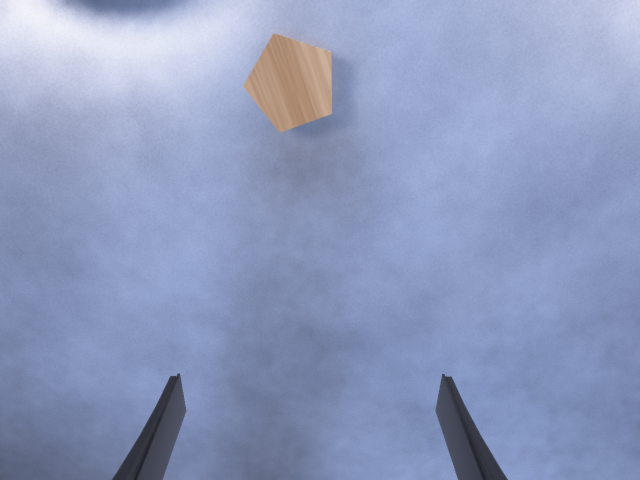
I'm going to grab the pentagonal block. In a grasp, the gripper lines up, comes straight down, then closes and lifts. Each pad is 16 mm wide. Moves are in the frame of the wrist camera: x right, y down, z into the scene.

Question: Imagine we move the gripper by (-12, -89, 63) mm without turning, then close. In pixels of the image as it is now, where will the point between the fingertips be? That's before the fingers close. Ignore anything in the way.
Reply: (289, 155)

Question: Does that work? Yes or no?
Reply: No

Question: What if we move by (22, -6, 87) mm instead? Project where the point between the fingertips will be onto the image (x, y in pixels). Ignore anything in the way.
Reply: (356, 321)

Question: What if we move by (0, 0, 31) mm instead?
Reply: (313, 363)

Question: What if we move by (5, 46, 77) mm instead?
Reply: (324, 426)

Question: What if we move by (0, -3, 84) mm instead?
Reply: (314, 327)
